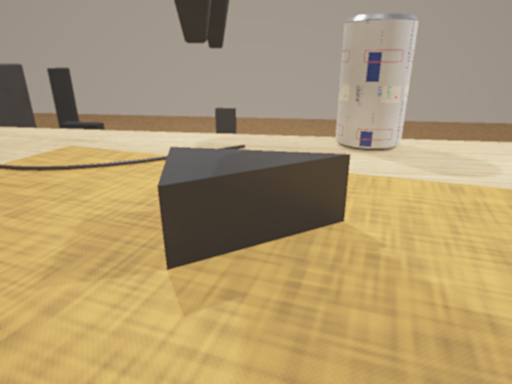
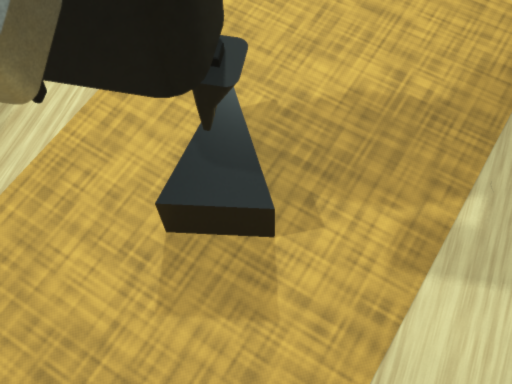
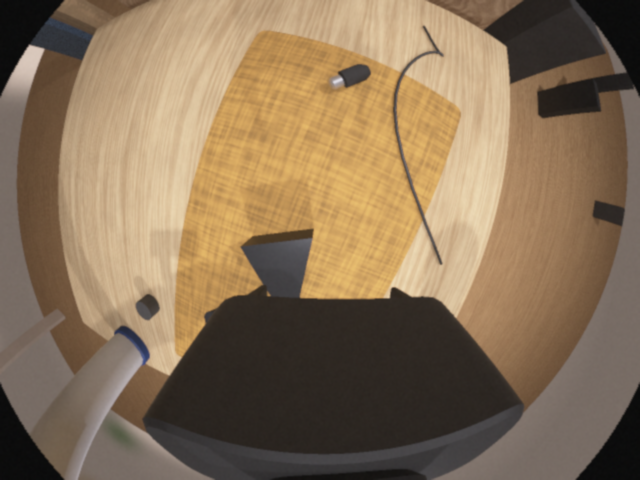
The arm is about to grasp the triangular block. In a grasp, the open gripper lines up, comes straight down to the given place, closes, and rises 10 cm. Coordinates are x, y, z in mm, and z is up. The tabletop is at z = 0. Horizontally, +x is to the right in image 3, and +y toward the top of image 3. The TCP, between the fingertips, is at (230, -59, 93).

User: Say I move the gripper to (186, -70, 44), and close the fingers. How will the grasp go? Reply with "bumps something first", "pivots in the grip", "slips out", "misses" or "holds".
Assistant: misses

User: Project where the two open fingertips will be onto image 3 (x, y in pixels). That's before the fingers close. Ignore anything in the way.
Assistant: (234, 273) and (324, 277)

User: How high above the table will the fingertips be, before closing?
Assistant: 44 mm
